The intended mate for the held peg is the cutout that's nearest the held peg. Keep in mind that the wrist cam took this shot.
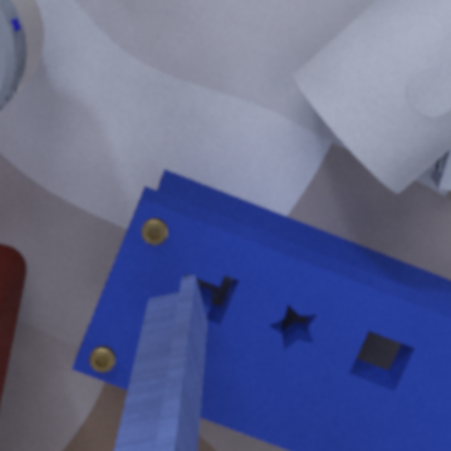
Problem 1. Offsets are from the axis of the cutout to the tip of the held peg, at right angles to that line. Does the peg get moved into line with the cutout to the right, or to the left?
right

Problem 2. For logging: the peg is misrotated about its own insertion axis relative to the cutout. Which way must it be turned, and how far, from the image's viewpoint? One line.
clockwise 35.2 degrees

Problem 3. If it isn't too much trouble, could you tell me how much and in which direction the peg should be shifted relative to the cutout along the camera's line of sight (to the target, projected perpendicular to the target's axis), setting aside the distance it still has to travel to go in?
1.5 mm away from the camera

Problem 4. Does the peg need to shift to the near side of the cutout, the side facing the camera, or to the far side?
far

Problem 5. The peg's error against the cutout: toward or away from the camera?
Toward
